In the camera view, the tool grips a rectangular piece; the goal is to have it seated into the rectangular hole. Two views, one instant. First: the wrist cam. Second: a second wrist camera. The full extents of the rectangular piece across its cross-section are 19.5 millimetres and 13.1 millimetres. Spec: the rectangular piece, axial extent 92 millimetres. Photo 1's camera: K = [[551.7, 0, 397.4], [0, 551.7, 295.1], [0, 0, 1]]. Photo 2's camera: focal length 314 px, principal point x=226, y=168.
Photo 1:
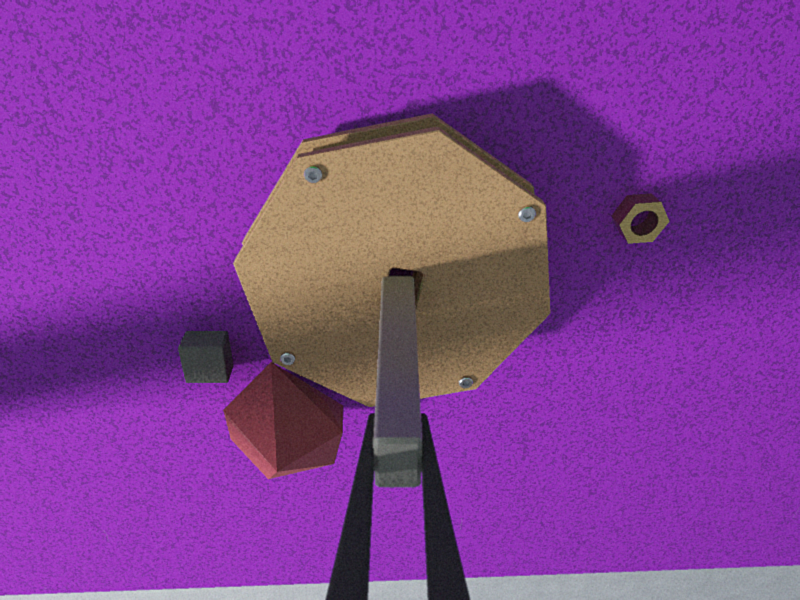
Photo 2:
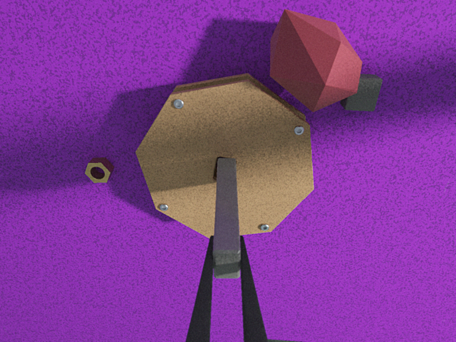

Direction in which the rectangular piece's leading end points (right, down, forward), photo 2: [0.00, -0.51, 0.86]
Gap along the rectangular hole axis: 0.6 mm
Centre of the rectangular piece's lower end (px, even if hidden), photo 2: x=226, y=169
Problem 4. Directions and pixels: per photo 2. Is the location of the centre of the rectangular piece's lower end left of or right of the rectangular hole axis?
Right
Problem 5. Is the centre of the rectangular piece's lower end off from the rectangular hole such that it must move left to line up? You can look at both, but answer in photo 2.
Yes
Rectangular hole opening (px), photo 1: x=402, y=291
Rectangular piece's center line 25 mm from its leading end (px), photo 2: x=226, y=188
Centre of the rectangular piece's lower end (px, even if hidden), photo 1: x=397, y=295
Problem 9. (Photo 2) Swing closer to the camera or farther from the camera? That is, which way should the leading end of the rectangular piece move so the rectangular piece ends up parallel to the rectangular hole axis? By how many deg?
1° farther
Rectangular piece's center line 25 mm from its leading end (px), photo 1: x=397, y=329
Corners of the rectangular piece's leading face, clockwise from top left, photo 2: x=219, y=158, x=234, y=158, x=233, y=178, x=219, y=178
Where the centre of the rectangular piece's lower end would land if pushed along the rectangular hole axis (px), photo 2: x=226, y=168
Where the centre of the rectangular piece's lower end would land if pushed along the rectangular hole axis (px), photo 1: x=397, y=294
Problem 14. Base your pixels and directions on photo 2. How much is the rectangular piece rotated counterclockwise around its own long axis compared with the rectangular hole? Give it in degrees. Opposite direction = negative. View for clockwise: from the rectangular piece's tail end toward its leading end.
+12
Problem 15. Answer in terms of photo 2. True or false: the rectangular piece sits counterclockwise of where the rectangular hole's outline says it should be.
True.
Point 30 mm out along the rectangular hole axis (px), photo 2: x=221, y=193
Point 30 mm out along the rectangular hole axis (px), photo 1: x=406, y=333
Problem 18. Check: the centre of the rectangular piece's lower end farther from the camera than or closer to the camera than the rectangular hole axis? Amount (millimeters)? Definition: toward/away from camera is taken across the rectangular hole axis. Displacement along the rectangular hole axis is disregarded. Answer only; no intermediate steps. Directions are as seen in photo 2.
1.9 mm closer
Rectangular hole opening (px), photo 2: x=224, y=170
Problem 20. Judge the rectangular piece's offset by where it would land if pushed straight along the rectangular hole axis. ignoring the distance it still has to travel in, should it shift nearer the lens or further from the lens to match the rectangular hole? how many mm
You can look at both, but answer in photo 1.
nearer the lens, 1.6 mm
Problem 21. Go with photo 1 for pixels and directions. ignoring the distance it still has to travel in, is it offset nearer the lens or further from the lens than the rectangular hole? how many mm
further from the lens, 1.6 mm
